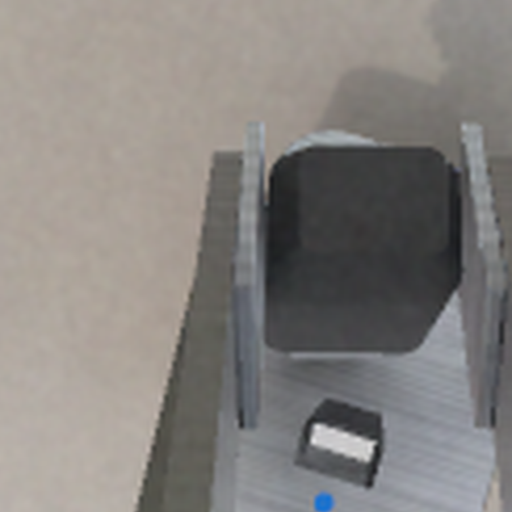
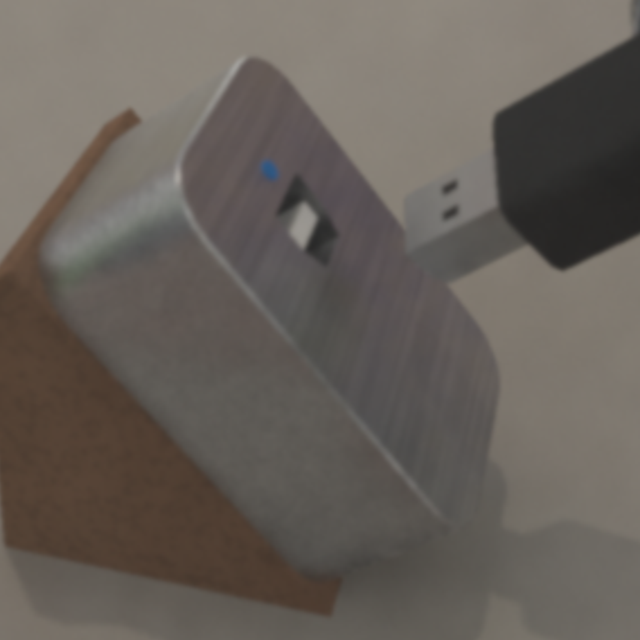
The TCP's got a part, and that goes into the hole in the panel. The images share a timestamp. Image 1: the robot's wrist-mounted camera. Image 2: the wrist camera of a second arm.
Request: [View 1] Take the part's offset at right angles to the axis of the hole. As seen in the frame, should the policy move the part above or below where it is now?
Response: Below
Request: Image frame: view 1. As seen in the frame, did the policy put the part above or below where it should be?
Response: Above
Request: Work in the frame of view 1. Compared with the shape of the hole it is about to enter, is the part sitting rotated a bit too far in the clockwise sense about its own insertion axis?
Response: No
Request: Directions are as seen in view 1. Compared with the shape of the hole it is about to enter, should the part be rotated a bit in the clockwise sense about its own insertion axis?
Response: Yes
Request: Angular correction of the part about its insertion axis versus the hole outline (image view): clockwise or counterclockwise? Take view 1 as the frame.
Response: clockwise
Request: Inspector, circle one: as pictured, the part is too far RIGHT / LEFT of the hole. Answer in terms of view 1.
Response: Left
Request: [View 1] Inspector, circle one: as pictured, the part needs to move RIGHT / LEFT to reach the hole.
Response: Right
